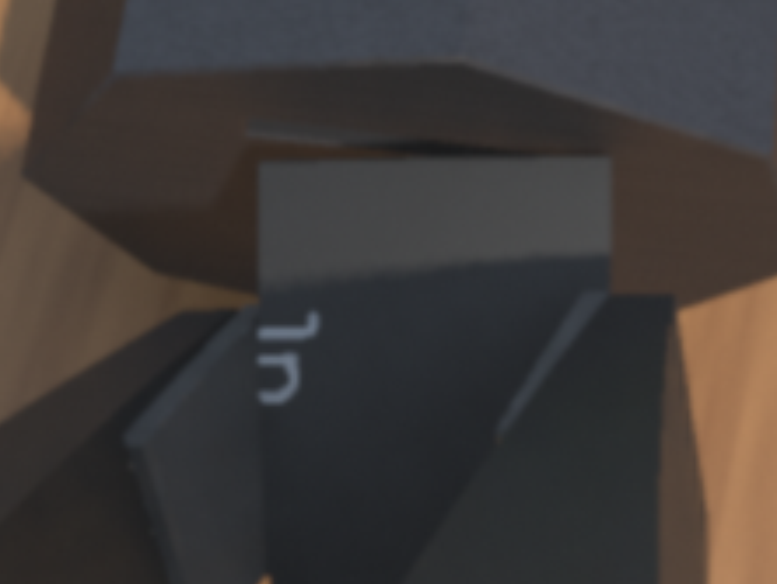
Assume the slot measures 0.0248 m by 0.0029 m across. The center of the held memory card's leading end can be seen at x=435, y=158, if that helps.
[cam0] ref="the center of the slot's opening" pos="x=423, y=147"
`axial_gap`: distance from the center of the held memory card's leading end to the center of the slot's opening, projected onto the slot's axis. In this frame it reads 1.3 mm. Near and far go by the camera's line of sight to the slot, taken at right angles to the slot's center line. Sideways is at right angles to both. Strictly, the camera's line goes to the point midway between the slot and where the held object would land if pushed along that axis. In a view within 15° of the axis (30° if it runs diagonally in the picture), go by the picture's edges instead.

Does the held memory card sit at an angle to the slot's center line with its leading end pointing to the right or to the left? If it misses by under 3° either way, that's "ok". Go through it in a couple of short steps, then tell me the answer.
Leading end at x=435, y=158
20 mm back along its center line: x=437, y=457
If it were straight, that would be at x=406, y=451
The difference has a component of 31.9 px to the right
At about 14.91 px/mm, that's 31.9 / 14.91 = 2.1 mm
Its rear end leans asin(2.1 / 20) = 6° that way, so its leading end points to the left
Final answer: Left

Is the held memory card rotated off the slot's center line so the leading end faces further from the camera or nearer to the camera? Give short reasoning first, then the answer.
If it were straight, the held memory card would be seen about 70° from end-on
It's seen about 83° from end-on
Its rear end leans 83 - 70 = 13° further from the camera, so its leading end points nearer to the camera
Final answer: Nearer

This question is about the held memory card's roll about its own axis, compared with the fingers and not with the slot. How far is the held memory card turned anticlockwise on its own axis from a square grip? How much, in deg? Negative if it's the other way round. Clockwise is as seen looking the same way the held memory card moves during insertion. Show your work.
Across its leading end, its midline runs from x=262, y=161 to x=610, y=156
Square in the fingers, that would run from x=280, y=167 to x=602, y=149
So it's rolled about 18° clockwise
Final answer: -18

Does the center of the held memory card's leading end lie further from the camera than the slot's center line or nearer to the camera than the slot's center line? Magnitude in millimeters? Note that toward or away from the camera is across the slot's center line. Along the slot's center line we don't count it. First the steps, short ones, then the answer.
Leading end at x=435, y=158, slot at x=423, y=147
Gap along the axis ≈ 1.3 mm
Pushed straight in, it lands at x=437, y=140
Its miss has a component of 8.8 px nearer to the camera
Scale that way ≈ 5.26 px/mm
Offset = 8.8 / 5.26 = 1.7 mm
Final answer: Nearer, 1.7 mm

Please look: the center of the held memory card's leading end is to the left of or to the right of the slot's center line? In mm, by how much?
Right, 0.9 mm

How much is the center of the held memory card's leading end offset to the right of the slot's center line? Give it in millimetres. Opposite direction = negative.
0.9

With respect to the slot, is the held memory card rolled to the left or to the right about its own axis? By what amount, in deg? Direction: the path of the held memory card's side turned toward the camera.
Left, 9°

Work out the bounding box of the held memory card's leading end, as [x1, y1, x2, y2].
[259, 154, 610, 163]

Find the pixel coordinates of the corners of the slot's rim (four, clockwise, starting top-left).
x=246, y=118, x=601, y=162, x=594, y=176, x=246, y=134

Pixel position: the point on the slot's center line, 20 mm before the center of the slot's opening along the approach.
x=394, y=435

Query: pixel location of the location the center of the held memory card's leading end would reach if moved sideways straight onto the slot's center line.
x=420, y=165
